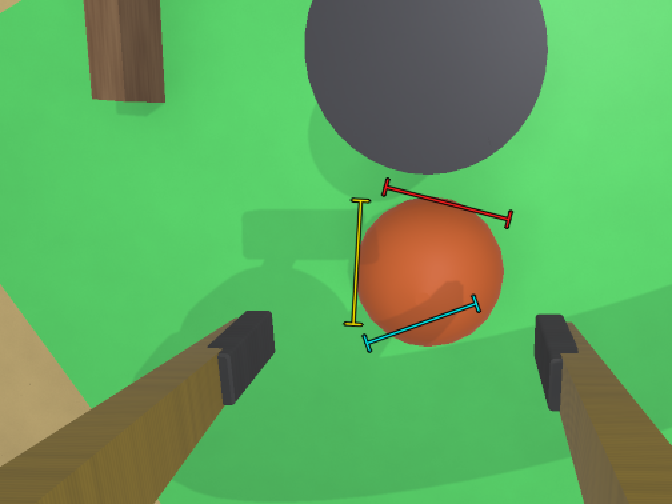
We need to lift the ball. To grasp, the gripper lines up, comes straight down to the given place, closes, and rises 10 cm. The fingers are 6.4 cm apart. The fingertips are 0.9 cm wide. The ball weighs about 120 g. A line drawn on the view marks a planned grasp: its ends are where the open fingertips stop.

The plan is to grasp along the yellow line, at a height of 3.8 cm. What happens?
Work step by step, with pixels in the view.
Open fingertips: [353, 324] and [360, 200]
Way in: clear.
The fingers overlap it by 1.5 cm from their tips.
They only catch its edge, so the first finger pushes it aside.
Answer: A finger catches its edge, and pushes it aside.
